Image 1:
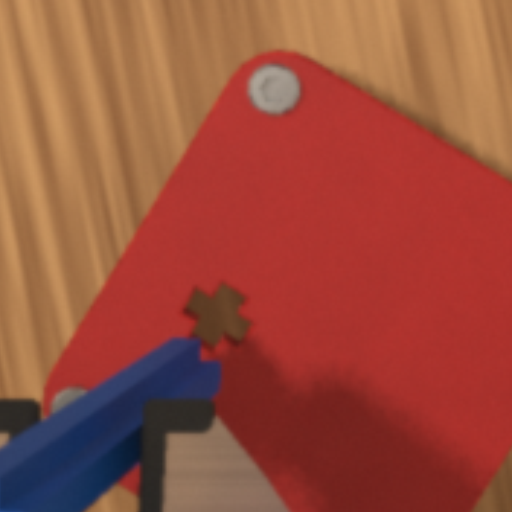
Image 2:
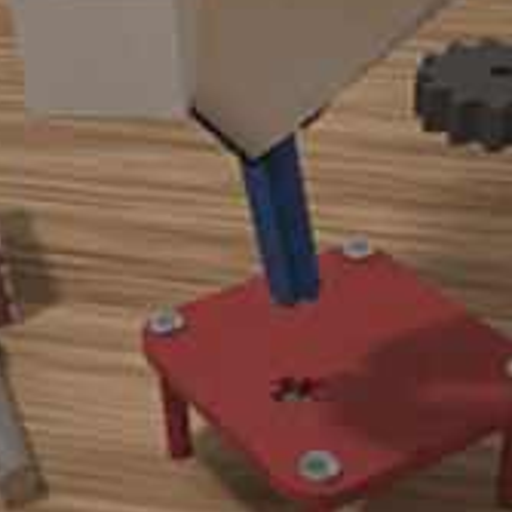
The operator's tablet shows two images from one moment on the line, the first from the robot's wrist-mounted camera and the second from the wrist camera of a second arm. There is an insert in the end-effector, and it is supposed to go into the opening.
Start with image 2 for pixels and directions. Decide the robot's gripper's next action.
Tilt the insert's tail end 8° right and 5° away from the camera, pivoting on its leading end. Roll it 31° clockwise, as seen from its tail end. Shift the insert 2.1 mm away from the camera. Then guide it straight in.
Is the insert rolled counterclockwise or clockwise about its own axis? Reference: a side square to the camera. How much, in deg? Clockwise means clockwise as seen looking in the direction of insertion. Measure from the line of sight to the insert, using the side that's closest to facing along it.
31° clockwise
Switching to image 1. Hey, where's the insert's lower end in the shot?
(186, 374)
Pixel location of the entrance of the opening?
(217, 319)
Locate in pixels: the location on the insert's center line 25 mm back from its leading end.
(122, 421)
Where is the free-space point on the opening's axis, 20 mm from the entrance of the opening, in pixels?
(202, 361)
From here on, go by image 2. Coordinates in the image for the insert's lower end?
(295, 292)
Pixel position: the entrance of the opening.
(296, 389)
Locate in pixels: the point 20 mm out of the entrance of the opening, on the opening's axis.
(293, 290)
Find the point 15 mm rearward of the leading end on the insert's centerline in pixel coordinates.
(279, 213)
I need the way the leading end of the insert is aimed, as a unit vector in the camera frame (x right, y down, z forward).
[0.15, 0.66, 0.73]
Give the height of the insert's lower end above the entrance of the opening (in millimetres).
21.0
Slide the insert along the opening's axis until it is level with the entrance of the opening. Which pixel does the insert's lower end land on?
(298, 397)
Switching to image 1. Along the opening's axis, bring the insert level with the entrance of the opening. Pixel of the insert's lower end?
(203, 328)
